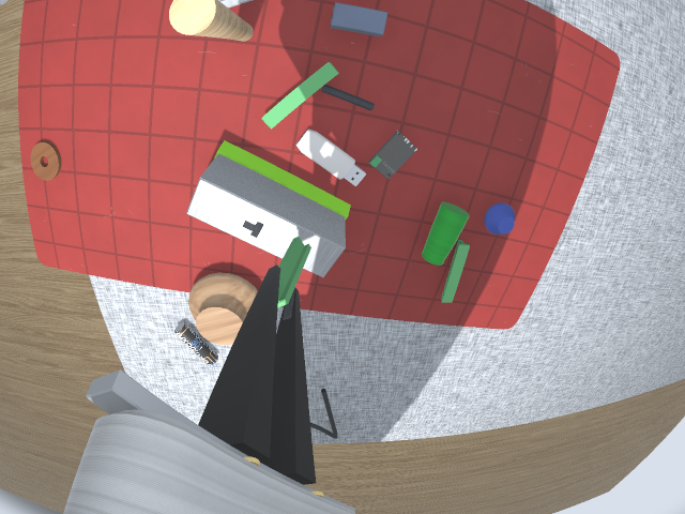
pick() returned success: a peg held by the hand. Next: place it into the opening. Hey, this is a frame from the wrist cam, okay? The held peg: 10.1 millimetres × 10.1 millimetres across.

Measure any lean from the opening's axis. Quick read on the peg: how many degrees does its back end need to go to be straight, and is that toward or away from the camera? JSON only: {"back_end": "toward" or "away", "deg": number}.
{"back_end": "away", "deg": 5}

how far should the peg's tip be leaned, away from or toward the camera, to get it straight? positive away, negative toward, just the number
-5°

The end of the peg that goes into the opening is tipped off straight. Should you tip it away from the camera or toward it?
toward

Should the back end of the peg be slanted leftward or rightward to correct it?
It should be slanted rightward.

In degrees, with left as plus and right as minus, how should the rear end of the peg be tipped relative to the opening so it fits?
-9°

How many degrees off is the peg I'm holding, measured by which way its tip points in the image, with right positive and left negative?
9°

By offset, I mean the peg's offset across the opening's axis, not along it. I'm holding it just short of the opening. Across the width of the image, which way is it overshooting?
To the right.

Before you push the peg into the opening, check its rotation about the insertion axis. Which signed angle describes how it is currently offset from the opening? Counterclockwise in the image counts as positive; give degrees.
-30°
